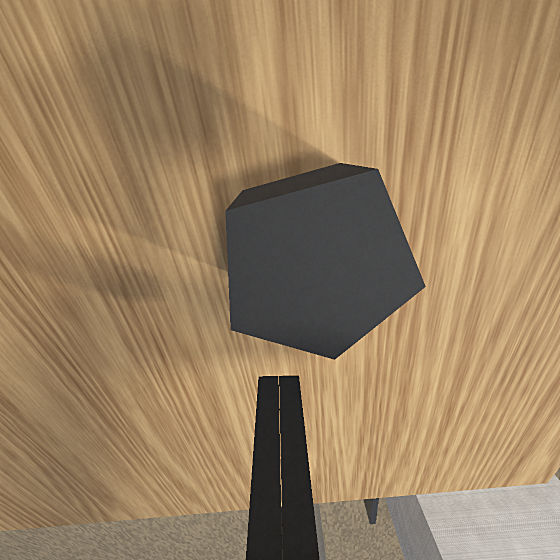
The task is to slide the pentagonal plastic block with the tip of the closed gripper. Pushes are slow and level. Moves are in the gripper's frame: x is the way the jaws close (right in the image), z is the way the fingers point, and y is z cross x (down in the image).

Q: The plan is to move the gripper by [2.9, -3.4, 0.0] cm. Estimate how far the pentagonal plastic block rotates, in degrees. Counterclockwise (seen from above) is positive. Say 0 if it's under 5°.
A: 31

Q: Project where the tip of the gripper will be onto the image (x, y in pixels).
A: [355, 320]

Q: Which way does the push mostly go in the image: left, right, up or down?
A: right

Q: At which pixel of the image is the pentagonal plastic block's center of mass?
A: [310, 257]

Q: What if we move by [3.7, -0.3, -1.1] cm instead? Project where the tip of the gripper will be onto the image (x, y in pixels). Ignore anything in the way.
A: [370, 399]

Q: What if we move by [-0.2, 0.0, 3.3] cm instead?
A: [273, 333]

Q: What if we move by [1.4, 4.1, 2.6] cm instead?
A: [301, 392]

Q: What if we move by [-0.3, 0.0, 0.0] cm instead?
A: [272, 383]

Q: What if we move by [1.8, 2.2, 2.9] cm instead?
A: [308, 366]

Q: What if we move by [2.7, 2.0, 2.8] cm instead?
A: [325, 365]
